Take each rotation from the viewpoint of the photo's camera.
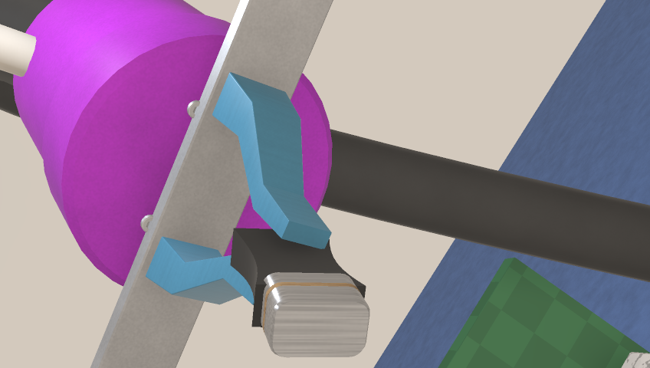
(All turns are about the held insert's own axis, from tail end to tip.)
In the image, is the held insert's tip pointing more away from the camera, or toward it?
toward

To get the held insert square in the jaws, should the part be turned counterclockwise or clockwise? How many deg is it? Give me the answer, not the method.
18° clockwise
